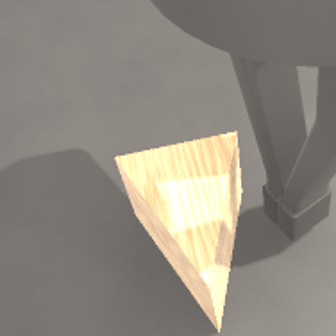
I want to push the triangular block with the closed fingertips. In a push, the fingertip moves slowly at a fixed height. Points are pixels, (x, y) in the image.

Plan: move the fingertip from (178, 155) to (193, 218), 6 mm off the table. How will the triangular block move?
It slides along with almost no turn.
